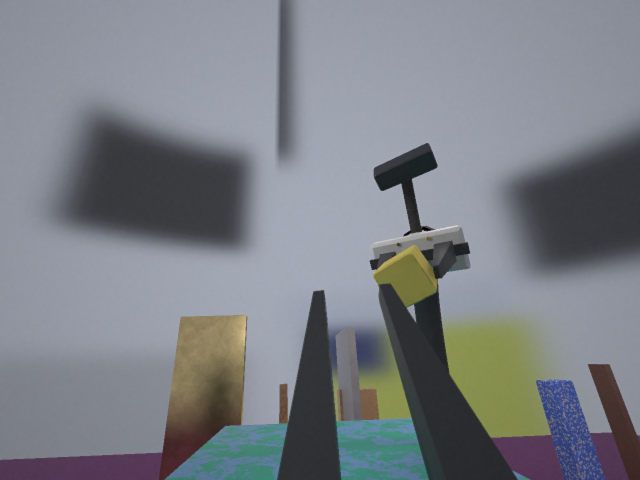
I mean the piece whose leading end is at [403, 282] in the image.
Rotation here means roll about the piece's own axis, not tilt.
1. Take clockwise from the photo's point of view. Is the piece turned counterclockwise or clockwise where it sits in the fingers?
counterclockwise
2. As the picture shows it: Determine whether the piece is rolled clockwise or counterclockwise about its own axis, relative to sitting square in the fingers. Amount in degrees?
21° counterclockwise
